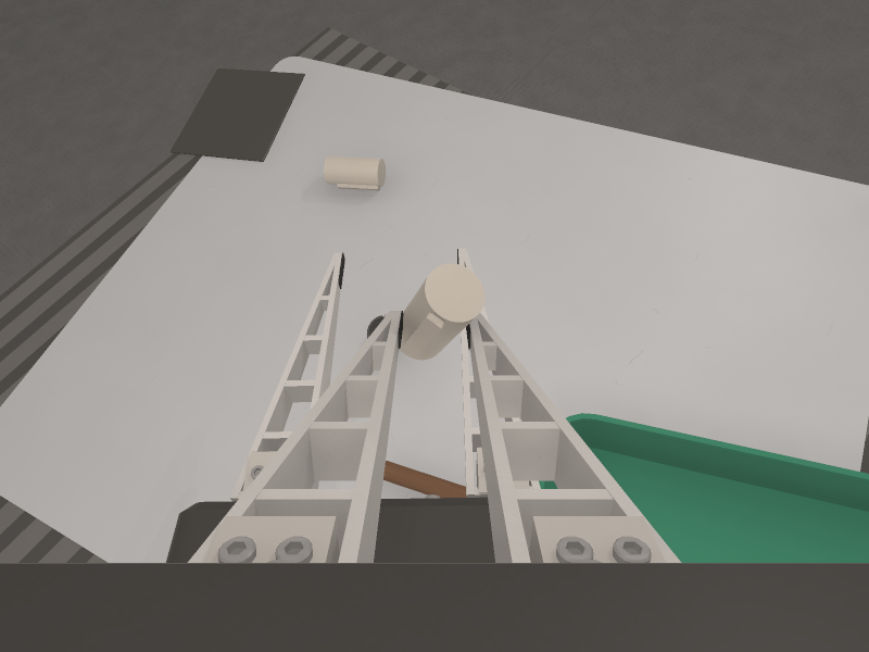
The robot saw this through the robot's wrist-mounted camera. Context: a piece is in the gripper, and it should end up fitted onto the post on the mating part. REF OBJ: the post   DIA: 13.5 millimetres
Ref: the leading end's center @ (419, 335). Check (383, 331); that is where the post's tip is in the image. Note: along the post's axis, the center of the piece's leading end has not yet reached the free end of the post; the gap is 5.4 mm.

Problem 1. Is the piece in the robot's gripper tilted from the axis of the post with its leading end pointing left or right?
left
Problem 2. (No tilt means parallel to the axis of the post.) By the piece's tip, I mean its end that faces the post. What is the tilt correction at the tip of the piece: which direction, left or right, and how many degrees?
Right, 14°
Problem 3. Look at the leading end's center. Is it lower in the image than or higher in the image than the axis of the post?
lower
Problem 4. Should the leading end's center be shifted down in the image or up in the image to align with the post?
up
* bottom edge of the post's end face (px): (383, 337)
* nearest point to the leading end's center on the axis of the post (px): (383, 331)
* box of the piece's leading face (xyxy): [393, 310, 444, 360]
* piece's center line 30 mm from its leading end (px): (446, 303)
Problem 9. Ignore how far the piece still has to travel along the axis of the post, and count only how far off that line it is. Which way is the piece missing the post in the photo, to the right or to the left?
It's missing it to the right.
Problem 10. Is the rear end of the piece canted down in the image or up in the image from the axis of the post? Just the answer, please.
up
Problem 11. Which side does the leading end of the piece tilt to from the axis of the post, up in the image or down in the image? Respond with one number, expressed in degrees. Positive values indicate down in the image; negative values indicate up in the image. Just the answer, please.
17
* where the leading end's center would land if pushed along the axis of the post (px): (419, 335)
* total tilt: 23°
